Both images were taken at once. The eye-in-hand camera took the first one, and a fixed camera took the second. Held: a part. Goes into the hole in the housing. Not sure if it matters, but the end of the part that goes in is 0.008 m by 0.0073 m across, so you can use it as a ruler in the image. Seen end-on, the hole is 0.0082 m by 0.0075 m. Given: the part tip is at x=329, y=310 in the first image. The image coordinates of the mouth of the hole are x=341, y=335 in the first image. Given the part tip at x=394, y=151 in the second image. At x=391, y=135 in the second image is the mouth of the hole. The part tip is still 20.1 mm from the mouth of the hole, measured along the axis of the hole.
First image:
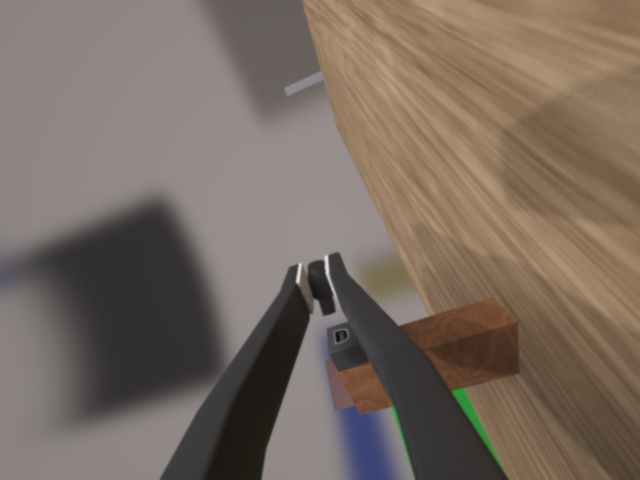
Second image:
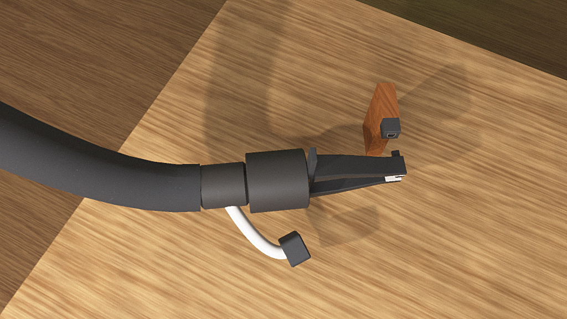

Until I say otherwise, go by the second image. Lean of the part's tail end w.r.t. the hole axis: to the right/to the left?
Right
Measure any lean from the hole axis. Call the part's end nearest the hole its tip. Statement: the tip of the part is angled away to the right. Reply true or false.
false
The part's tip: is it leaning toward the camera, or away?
toward
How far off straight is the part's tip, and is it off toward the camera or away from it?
8°, toward the camera
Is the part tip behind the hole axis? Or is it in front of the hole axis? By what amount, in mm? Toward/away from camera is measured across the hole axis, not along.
0 mm
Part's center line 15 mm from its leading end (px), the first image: x=322, y=287
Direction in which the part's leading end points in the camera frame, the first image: [0.25, 0.91, 0.33]
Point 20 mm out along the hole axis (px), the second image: x=393, y=151
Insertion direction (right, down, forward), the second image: [-0.04, -0.91, 0.42]
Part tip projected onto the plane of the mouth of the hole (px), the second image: x=392, y=135
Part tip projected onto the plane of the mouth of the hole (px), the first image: x=341, y=334
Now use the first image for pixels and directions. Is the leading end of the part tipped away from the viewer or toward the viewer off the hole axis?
Toward
